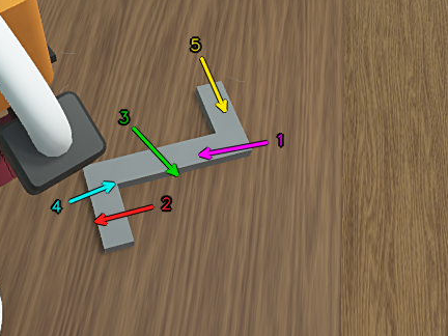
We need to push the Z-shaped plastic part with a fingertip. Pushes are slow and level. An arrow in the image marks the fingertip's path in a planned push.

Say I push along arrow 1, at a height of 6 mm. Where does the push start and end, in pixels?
From (266, 142) to (200, 154)

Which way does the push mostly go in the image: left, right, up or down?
left

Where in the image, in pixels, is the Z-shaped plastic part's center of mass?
(167, 160)

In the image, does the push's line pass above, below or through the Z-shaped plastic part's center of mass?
Through it

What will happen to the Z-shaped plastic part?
It slides along with almost no turn.
